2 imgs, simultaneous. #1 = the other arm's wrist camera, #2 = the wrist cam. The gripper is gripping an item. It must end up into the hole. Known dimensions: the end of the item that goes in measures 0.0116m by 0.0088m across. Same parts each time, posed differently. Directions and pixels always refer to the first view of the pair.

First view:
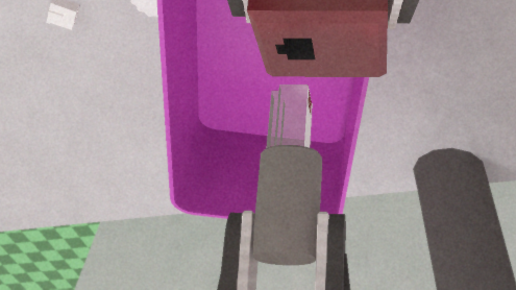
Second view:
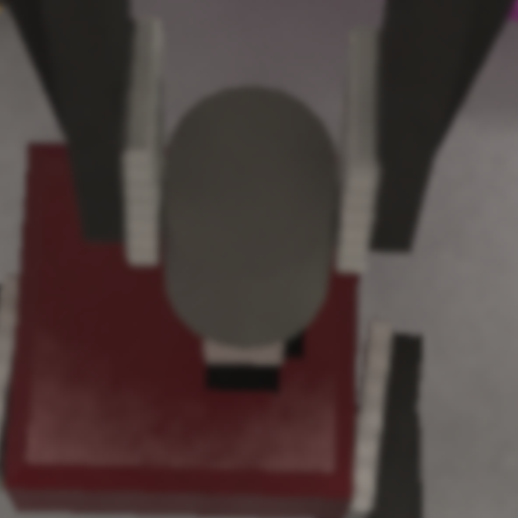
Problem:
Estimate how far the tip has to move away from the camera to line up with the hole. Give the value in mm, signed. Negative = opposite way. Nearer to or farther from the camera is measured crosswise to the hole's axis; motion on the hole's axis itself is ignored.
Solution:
0.0
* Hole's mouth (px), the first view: (299, 49)
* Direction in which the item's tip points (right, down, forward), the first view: [0.01, -0.85, 0.52]

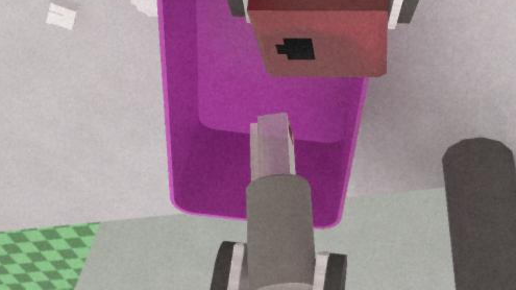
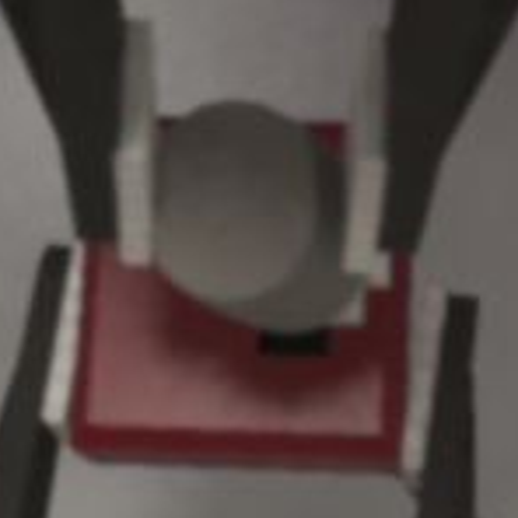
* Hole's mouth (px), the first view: (299, 49)
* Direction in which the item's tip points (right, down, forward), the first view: [-0.12, -0.80, 0.59]

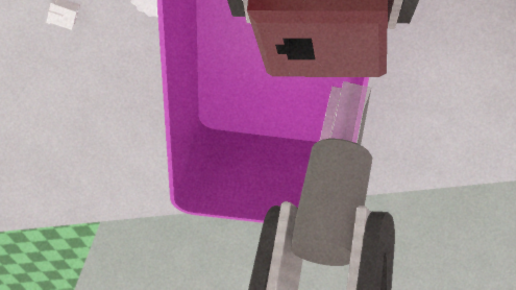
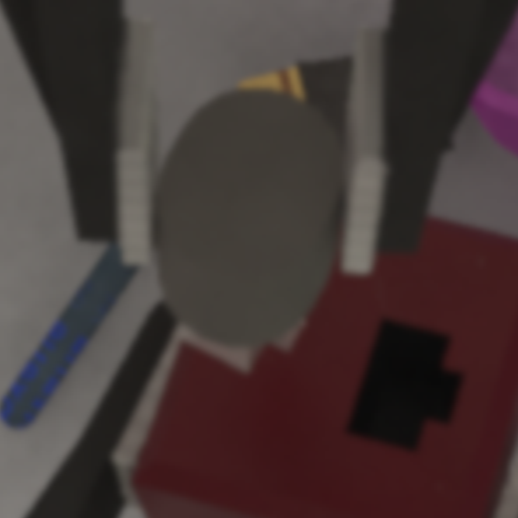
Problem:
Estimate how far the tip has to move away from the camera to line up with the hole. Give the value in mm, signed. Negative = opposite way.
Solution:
1.4
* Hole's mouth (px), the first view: (299, 49)
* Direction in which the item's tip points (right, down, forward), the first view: [0.17, -0.77, 0.61]

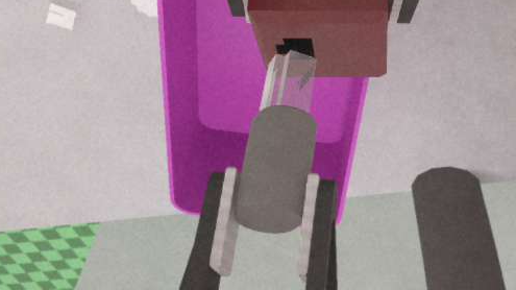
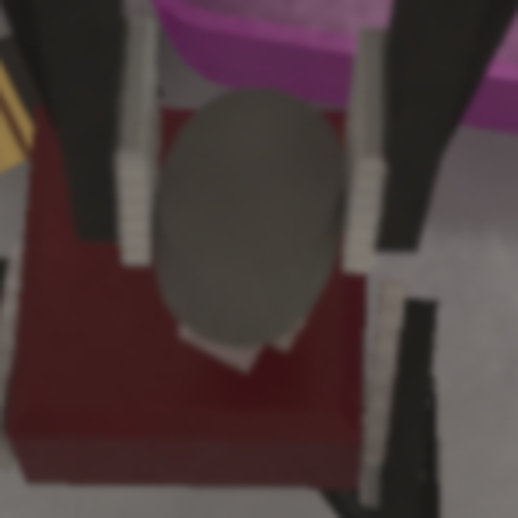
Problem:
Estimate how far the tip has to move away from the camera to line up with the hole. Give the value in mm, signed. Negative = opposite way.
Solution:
5.1
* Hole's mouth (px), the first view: (299, 49)
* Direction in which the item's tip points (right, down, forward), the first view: [0.08, -0.77, 0.64]
